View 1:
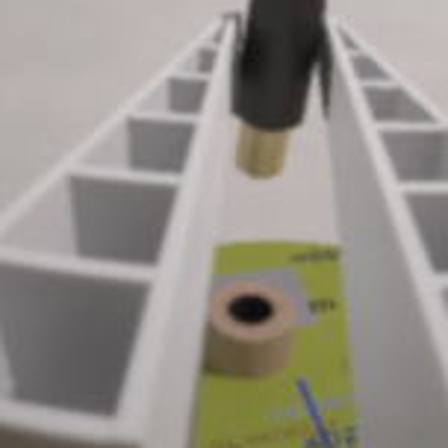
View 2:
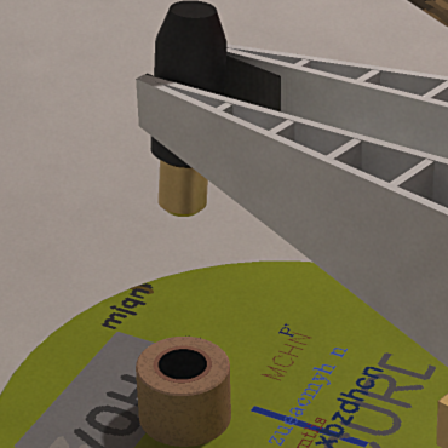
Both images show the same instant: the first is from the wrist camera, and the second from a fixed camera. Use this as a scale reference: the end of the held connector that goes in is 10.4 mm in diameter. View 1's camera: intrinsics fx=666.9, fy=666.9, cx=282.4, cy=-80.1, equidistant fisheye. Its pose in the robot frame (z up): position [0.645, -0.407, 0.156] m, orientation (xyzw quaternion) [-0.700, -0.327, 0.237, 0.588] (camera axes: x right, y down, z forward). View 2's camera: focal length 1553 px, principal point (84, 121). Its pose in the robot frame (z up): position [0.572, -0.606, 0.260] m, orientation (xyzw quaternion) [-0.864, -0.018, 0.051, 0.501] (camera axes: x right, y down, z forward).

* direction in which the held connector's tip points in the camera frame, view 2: [-0.02, 0.90, 0.44]

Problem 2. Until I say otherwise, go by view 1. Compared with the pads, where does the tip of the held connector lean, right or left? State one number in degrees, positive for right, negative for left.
-6
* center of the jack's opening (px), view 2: (182, 364)
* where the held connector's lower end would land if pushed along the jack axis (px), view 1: (251, 314)
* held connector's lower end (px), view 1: (258, 170)

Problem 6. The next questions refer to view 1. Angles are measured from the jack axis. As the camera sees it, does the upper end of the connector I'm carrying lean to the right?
Yes

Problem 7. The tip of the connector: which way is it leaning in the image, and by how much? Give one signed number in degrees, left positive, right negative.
6°

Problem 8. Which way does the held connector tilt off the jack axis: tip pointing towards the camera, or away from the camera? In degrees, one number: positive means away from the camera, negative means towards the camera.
1
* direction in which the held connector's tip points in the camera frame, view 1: [-0.16, 0.96, 0.21]
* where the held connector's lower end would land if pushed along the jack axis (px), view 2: (189, 367)
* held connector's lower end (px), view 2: (181, 208)

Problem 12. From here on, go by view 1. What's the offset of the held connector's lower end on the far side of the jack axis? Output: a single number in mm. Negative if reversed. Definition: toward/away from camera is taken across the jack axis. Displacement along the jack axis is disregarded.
-1.8

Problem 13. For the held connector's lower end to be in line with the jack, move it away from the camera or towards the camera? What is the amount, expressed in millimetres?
away, 1.8 mm
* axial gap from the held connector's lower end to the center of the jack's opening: 42.7 mm
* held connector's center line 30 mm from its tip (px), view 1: (281, 38)

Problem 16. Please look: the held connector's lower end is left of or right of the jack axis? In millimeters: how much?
right, 0.3 mm
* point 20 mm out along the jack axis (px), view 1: (253, 248)
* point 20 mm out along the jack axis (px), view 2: (179, 292)
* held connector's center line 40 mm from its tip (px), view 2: (191, 34)
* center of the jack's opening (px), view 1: (250, 309)

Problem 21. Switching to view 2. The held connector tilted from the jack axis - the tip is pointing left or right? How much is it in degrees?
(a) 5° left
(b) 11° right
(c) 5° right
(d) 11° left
a

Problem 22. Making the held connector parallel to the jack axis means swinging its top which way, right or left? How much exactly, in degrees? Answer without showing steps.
left, 5°

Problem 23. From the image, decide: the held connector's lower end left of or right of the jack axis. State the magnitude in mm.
right, 1.5 mm

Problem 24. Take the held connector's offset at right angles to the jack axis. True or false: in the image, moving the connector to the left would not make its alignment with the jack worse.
True
